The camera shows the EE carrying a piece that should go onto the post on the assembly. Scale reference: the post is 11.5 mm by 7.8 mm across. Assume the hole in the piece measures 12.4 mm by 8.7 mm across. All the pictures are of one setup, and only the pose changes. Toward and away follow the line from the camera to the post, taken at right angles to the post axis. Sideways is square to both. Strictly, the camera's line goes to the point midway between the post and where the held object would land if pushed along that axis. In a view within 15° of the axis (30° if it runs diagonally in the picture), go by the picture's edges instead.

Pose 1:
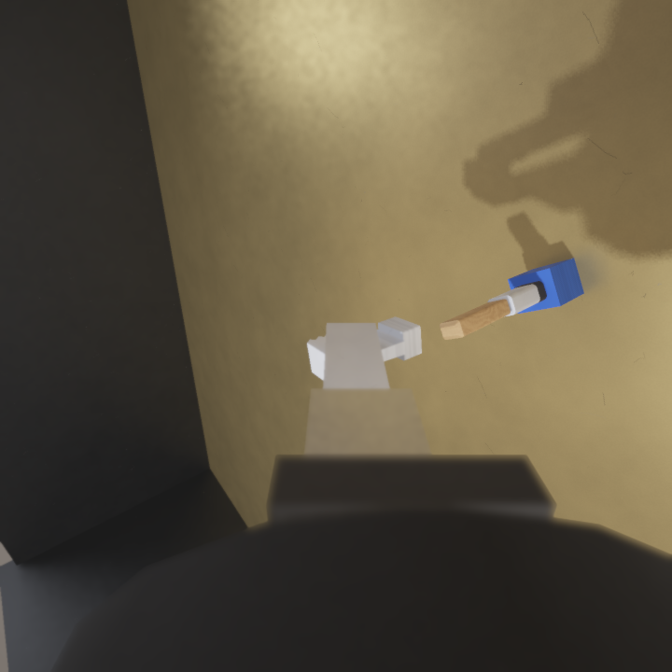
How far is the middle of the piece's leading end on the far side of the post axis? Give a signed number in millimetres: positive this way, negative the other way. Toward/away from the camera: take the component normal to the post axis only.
-3

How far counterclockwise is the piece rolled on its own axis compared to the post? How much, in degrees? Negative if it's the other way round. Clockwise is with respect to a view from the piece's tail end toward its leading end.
-21

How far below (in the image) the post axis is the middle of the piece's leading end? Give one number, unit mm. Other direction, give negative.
-6

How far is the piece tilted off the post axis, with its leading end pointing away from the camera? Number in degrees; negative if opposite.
-7

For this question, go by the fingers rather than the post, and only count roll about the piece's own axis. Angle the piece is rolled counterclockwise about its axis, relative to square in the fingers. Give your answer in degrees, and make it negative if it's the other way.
6

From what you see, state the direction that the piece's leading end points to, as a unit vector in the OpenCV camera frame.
[0.85, -0.30, 0.43]

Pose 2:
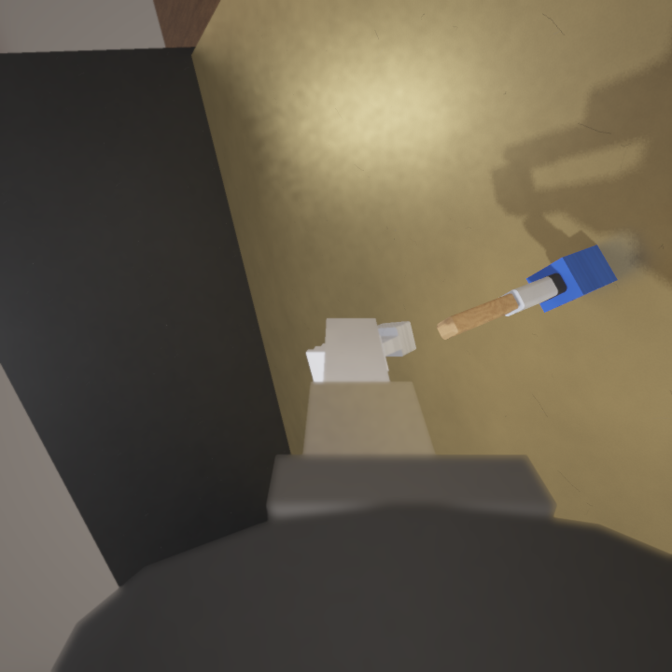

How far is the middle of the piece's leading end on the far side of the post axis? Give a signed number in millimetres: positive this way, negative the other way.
0

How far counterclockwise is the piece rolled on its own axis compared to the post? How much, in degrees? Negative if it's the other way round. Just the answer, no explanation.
-21

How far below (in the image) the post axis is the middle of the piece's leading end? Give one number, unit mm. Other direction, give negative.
-5

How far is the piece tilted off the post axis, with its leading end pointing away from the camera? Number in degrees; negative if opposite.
15

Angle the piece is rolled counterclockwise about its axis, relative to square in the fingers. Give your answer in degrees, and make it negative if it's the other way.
21

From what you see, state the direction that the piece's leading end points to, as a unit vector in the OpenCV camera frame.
[0.73, -0.30, 0.62]

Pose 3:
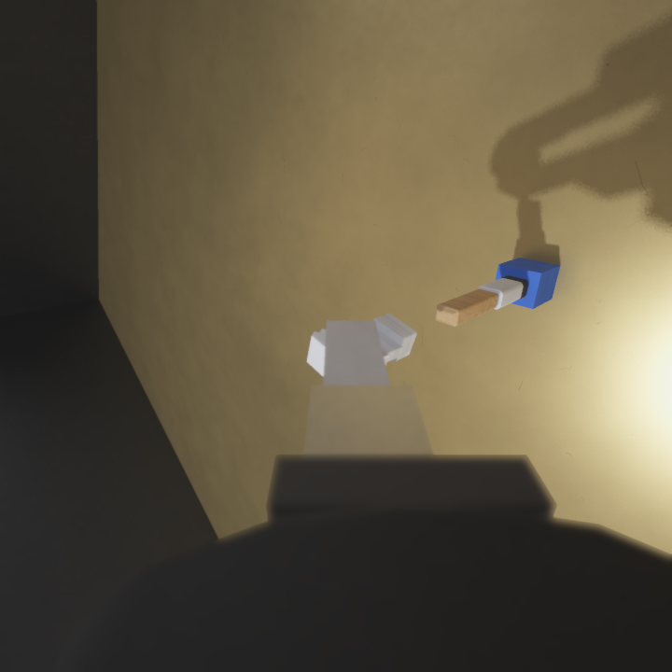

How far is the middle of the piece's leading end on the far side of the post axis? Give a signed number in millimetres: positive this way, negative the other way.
4

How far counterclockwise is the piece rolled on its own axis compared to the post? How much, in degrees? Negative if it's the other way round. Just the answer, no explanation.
-15

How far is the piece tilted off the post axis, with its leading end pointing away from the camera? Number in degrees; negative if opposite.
-1

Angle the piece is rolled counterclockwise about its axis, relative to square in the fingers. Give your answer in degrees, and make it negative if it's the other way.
-15

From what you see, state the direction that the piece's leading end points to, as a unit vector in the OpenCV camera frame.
[0.73, -0.30, 0.62]

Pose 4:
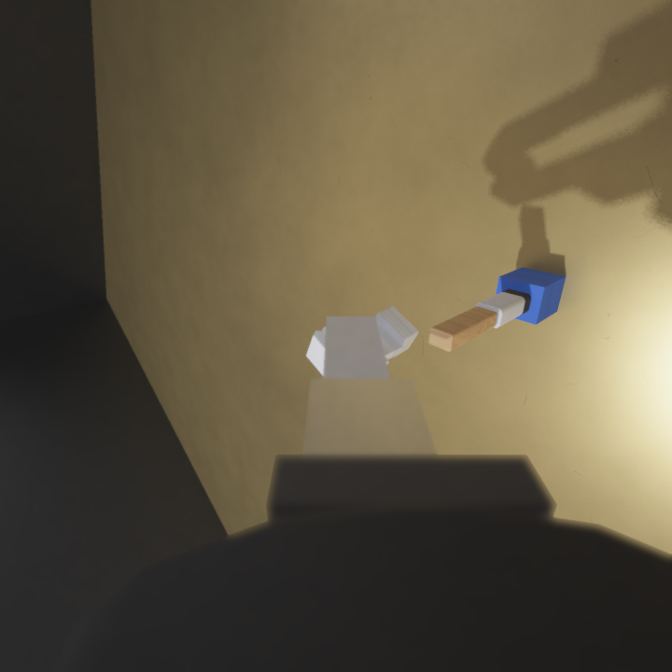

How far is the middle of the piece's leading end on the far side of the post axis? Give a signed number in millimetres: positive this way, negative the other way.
3

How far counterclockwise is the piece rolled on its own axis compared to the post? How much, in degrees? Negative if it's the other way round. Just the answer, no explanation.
-28

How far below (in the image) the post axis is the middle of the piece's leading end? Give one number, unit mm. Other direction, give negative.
-11

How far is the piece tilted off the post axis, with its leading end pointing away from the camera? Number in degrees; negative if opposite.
-3

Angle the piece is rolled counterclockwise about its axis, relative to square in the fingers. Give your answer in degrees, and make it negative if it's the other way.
-28

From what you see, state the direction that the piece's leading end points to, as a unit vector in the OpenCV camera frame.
[0.74, -0.37, 0.56]

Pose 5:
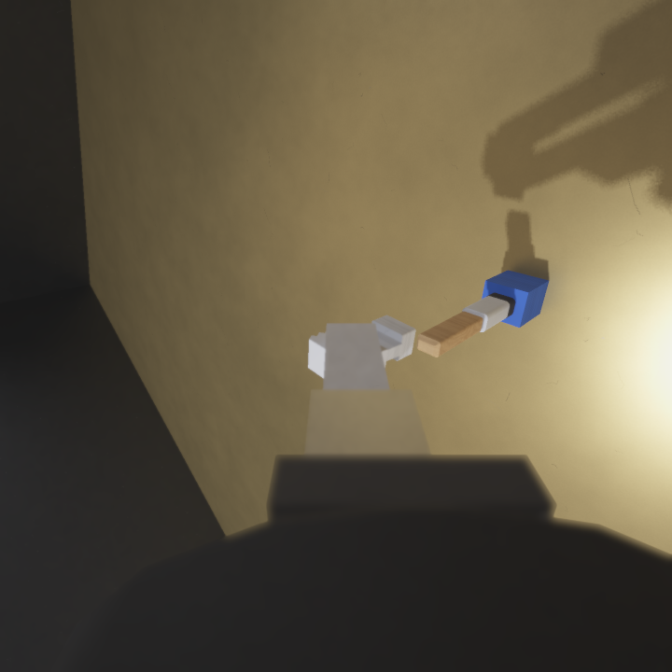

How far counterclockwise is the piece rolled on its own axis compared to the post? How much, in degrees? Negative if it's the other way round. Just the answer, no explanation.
-3

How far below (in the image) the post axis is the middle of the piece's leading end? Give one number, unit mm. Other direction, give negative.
-10

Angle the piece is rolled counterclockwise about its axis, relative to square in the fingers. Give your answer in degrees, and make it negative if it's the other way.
-5

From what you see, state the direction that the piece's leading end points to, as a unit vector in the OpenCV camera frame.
[0.73, -0.30, 0.62]

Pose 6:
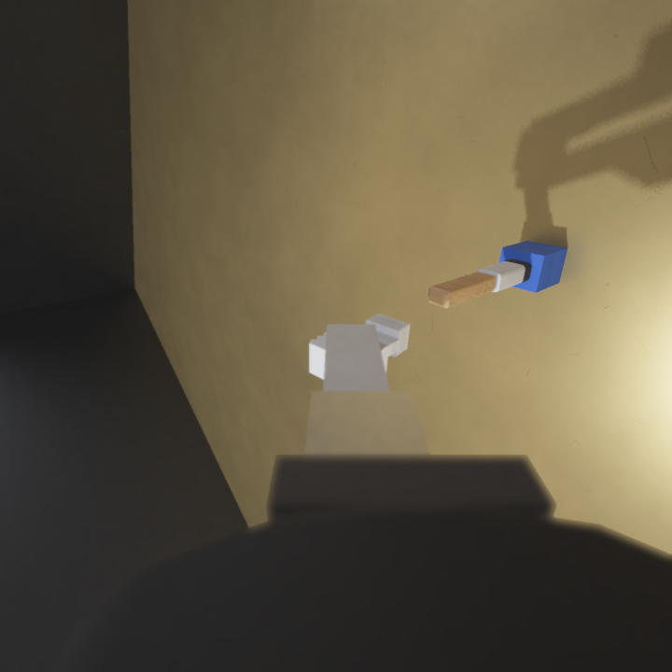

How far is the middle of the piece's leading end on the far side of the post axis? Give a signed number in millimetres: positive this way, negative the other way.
4

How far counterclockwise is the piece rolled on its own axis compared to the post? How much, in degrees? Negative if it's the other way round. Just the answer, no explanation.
-3

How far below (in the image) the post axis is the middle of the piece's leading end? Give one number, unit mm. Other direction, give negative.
7

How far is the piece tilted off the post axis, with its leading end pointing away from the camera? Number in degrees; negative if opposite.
9

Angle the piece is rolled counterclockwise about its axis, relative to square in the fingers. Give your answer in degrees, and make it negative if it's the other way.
-3

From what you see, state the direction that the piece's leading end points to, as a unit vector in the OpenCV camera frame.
[0.63, -0.35, 0.69]

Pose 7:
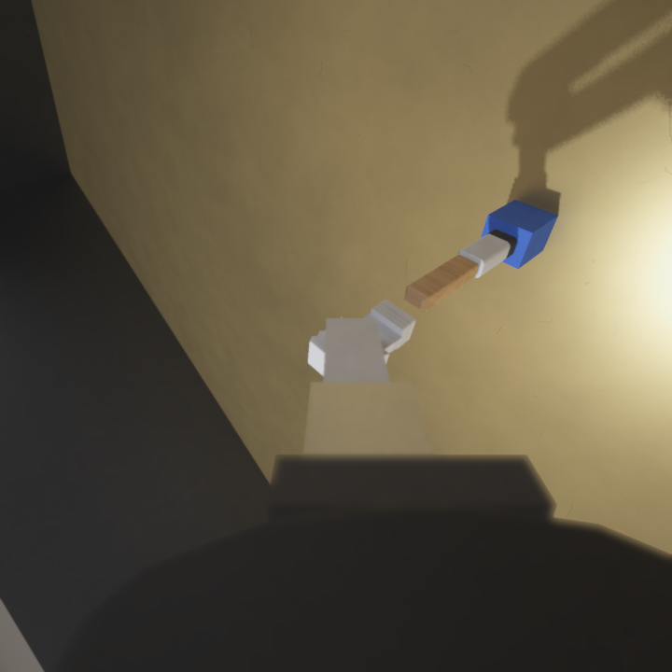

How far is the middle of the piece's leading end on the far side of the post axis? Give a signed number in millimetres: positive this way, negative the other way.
3

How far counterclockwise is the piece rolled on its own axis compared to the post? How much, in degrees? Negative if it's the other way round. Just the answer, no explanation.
-6

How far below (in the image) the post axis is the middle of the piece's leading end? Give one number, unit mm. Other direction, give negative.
3

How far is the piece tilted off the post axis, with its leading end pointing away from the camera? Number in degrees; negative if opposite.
2

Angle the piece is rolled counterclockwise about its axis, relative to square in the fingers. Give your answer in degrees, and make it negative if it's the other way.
-20

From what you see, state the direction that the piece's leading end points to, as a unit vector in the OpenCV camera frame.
[0.69, -0.48, 0.54]
